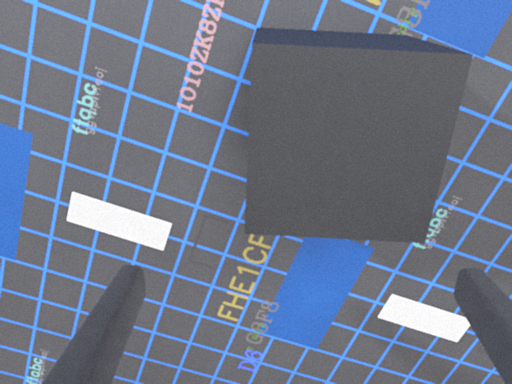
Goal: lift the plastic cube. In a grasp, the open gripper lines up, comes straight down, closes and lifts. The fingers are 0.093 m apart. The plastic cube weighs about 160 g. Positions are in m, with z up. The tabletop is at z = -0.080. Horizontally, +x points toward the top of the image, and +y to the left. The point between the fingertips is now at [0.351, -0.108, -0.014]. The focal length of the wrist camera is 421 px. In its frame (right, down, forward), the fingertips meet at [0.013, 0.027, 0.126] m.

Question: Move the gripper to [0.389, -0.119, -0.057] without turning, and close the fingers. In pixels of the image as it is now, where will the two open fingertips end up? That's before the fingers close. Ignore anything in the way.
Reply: [195, 120] and [459, 120]

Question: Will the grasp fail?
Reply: No

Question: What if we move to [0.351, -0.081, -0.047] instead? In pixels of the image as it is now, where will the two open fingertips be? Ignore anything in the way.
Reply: [98, 224] and [347, 226]

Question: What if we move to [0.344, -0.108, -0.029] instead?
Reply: [159, 271] and [432, 273]
